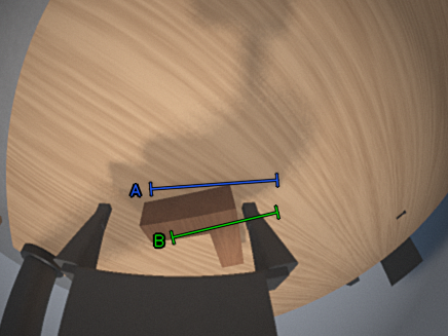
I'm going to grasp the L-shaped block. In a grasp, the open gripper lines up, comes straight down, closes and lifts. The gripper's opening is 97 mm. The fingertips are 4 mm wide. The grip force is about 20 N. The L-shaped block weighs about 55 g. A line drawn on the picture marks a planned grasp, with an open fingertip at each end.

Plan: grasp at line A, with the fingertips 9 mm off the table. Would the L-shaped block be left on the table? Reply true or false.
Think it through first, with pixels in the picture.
Open fingertips: (150, 189) and (277, 180)
Way in: clear.
Between the pads: nothing. They close 6 mm to the side of it.
Answer: true
